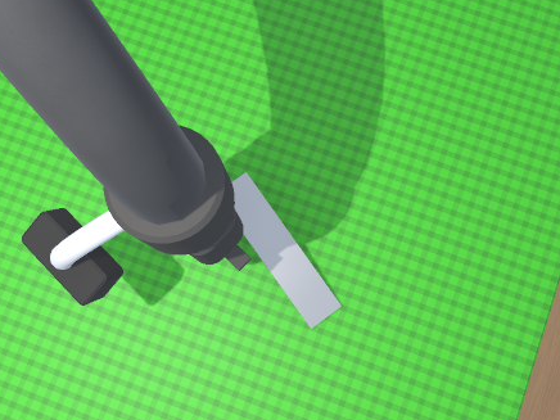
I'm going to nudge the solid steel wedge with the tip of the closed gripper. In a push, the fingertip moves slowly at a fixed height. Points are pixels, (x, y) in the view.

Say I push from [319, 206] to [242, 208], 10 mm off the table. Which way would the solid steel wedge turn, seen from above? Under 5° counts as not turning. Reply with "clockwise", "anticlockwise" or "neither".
anticlockwise
